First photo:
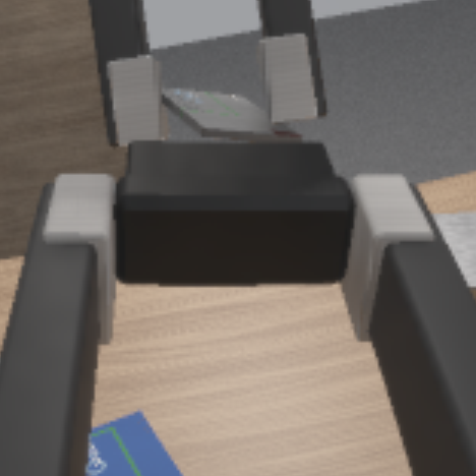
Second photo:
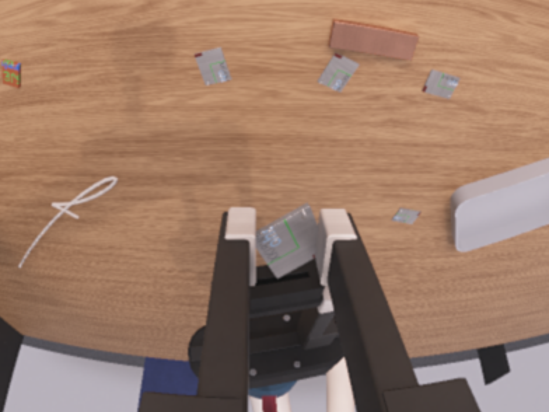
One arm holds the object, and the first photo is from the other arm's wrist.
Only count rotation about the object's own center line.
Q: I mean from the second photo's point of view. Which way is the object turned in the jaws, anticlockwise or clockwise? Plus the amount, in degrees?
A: anticlockwise, 22 degrees
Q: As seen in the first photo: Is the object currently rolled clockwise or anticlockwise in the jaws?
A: clockwise
